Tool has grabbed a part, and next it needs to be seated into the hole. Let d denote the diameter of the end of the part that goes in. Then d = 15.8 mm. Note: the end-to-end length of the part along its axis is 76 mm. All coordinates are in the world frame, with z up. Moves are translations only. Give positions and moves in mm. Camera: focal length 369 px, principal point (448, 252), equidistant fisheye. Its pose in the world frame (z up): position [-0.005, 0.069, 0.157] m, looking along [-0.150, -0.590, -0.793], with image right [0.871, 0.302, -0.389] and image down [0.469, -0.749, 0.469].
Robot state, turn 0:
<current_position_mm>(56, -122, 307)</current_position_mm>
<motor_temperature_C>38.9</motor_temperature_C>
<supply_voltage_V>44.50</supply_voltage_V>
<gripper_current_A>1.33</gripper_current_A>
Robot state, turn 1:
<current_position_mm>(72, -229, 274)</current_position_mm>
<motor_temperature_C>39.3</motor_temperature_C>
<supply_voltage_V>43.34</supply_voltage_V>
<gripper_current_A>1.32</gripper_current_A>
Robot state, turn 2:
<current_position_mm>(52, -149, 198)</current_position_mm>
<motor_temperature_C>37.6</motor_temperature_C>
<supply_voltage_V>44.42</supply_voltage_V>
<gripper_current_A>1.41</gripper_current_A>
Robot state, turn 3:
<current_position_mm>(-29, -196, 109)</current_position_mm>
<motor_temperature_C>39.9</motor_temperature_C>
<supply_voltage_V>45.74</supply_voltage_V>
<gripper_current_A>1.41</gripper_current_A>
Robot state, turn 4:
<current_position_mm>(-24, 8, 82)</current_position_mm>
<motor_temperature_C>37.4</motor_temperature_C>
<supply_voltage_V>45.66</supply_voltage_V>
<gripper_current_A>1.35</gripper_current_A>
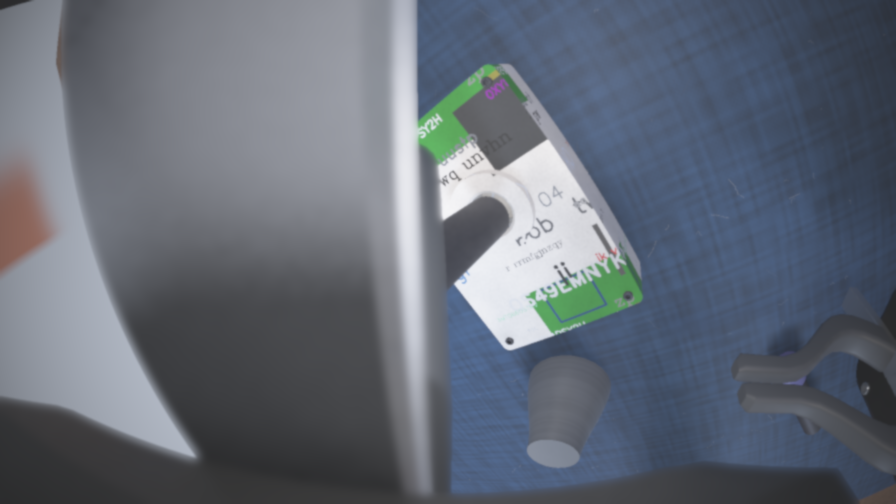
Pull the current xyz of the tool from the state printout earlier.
(-24, 8, 82)
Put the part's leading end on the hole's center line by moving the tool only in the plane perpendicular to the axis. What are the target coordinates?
(-25, 3, 82)
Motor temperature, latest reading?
37.4 C
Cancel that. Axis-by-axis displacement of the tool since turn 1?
(-96, 237, -192)
